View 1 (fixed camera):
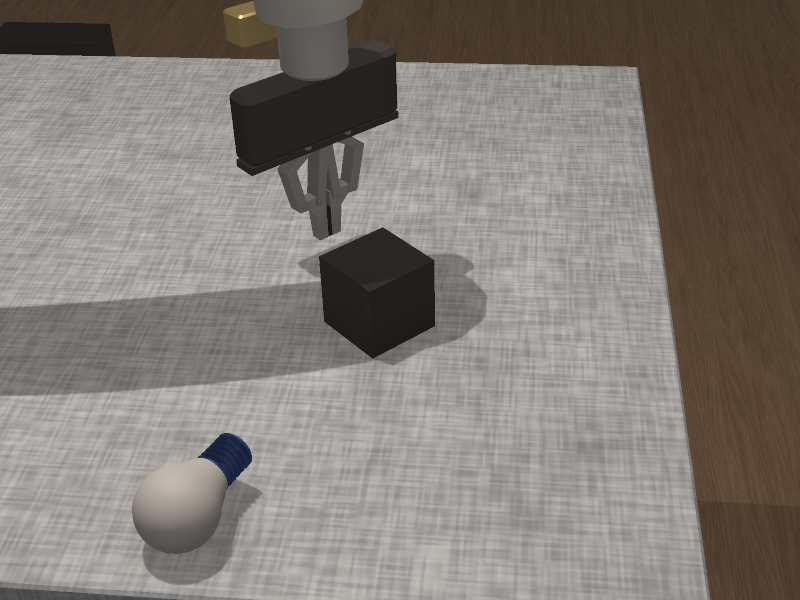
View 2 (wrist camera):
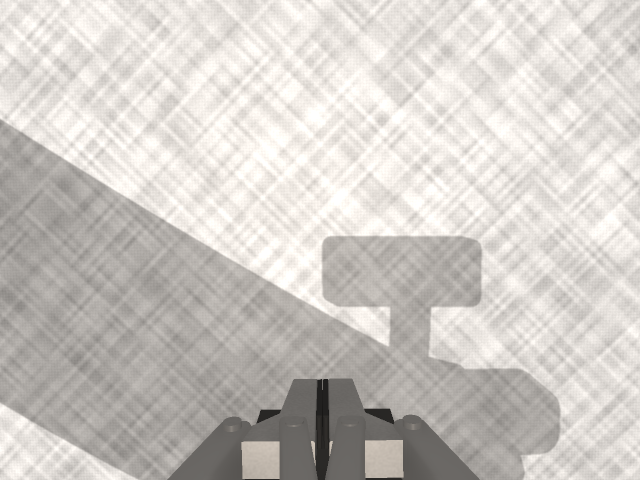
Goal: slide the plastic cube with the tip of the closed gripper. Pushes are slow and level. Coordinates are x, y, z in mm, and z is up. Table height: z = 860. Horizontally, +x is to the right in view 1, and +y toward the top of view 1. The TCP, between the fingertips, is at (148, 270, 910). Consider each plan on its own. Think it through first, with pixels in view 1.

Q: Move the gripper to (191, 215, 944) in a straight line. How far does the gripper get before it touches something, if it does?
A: Path of the gripper's tip: (327, 233) to (382, 233)
Height above the table: 50 mm to 84 mm
Nothing is in the way.
Answer: All the way

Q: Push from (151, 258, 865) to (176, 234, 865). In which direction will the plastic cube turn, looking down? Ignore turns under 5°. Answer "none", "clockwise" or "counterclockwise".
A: Center of mass: (377, 291)
Path: (333, 292) to (366, 311)
The line of the push goes through the center of mass.
That leaves almost no lever to turn it.
Answer: none

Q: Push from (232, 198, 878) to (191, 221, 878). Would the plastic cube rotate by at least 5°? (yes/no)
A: Center of mass: (377, 291)
Path: (444, 324) to (385, 306)
Looking along the push, its line passes 1 mm left of the center of mass.
That leaves almost no lever to turn it.
Answer: no

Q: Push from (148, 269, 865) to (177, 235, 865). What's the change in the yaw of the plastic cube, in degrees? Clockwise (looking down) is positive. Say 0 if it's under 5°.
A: Center of mass: (377, 291)
Path: (330, 284) to (367, 310)
Looking along the push, its line passes 1 mm left of the center of mass.
That leaves almost no lever to turn it.
Answer: 0

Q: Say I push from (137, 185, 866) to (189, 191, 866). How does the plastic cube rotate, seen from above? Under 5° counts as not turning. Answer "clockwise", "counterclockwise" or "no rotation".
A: Center of mass: (377, 291)
Path: (309, 352) to (383, 345)
Looking along the push, its line passes 34 mm right of the center of mass.
Pushing on the right turns it counterclockwise.
Answer: counterclockwise

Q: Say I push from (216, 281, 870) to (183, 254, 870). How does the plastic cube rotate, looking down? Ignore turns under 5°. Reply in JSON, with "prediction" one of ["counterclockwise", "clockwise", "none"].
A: Center of mass: (377, 291)
Path: (419, 267) to (376, 289)
Looking along the push, its line passes 25 mm right of the center of mass.
Pushing on the right turns it counterclockwise.
Answer: {"prediction": "counterclockwise"}
